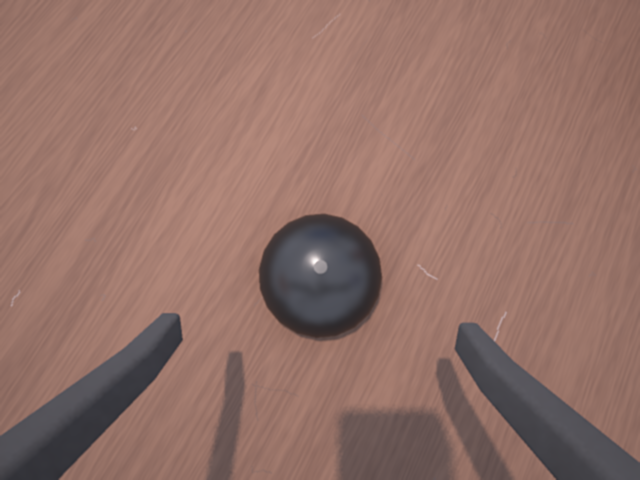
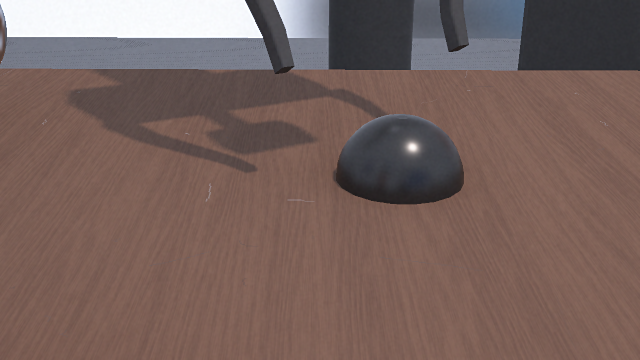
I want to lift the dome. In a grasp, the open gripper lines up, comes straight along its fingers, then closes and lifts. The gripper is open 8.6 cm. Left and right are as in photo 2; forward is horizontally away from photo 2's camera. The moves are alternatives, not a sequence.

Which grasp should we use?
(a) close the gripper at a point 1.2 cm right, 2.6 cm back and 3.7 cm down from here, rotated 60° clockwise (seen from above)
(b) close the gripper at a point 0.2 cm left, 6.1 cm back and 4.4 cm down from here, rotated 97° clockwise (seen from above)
(a)

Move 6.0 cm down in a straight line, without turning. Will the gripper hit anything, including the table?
Yes
